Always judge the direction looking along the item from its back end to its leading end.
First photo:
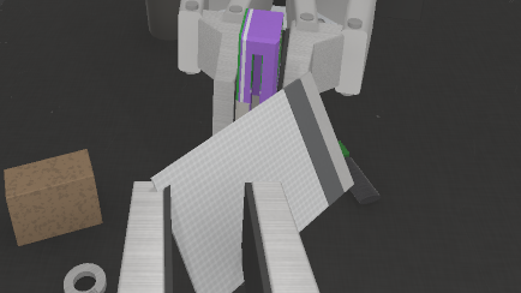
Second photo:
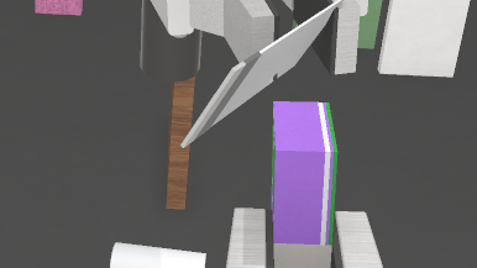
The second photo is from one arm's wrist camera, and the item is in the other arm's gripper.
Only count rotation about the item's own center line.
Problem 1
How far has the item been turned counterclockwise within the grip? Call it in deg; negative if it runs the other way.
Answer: 32
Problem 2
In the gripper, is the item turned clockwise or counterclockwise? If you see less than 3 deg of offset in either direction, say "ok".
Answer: Counterclockwise
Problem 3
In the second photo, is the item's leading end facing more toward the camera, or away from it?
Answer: Toward
